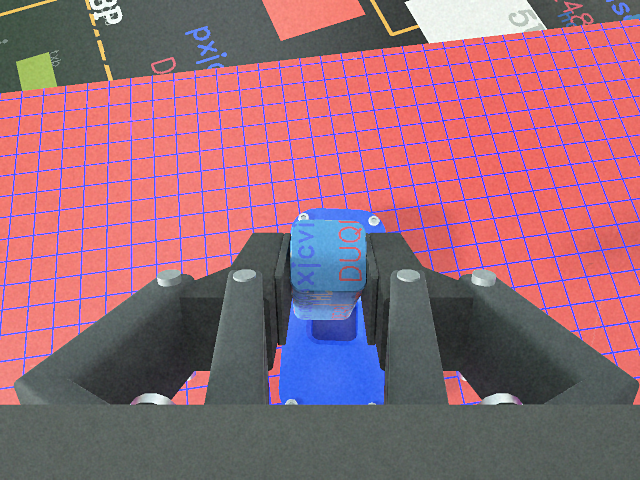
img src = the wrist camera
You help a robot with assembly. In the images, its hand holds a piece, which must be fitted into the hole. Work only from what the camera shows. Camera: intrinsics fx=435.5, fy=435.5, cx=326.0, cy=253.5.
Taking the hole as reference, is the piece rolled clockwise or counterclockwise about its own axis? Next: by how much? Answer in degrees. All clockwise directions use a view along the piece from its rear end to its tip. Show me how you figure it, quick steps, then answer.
Across its tip, its midline runs from (294, 291) to (351, 292)
Matched to the hole, that would run from (294, 290) to (351, 293)
So it's rolled about 2° counterclockwise
Answer: 2 degrees counterclockwise

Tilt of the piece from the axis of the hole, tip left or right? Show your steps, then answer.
Tip at (322, 291)
30 mm back along its center line: (327, 263)
If it were straight, that would be at (321, 263)
The difference has a component of 5.6 px right
At about 3.97 px/mm, that's 5.6 / 3.97 = 1.4 mm
Its rear end leans asin(1.4 / 30) = 3° that way, so its tip points left
Answer: Left

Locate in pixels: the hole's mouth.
(334, 316)

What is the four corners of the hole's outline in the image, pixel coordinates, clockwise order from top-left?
(312, 292), (358, 294), (357, 341), (310, 339)

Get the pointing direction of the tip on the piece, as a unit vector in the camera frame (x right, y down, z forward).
[-0.05, 0.32, 0.95]

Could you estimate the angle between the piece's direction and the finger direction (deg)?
43

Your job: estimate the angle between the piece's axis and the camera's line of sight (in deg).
14

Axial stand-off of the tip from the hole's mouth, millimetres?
Can't tell exactly from nearly end-on: probably 36 to 55 mm. A look from the side would help.

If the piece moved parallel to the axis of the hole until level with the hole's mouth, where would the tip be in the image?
(323, 316)
